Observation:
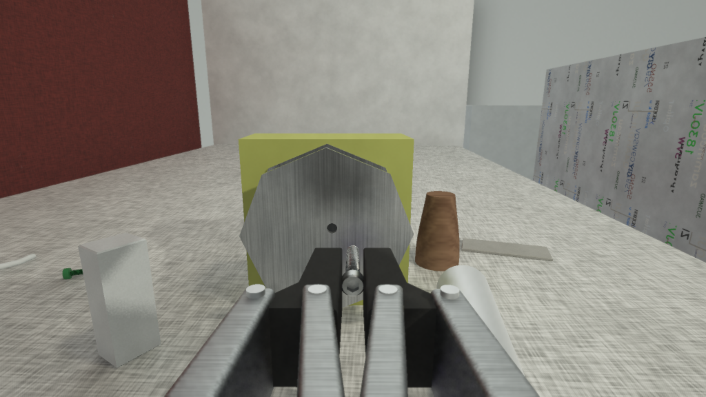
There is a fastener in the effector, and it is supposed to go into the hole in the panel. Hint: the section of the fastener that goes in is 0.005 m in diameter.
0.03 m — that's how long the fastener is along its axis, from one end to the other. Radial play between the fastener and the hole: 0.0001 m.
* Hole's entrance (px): [332, 228]
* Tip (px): [352, 250]
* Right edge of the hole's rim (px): [337, 228]
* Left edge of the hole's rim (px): [326, 228]
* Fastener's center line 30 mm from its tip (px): [352, 285]
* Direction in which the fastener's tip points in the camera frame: [0.00, -0.24, 0.97]
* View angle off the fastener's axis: 21.8°
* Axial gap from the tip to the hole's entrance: 40.4 mm
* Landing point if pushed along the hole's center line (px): [349, 220]
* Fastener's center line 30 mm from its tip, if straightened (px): [356, 286]
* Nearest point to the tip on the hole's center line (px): [331, 260]
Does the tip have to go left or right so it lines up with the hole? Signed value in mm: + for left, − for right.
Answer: 8.9
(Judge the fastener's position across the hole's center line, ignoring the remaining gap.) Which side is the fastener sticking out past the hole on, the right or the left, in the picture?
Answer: right
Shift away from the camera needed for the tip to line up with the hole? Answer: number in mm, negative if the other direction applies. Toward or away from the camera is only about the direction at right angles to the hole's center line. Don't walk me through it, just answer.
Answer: 3.7
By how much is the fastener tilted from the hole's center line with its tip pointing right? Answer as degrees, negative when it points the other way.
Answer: 2.6
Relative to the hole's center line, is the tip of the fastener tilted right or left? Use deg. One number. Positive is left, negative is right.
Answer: -2.6
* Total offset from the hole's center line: 9.7 mm
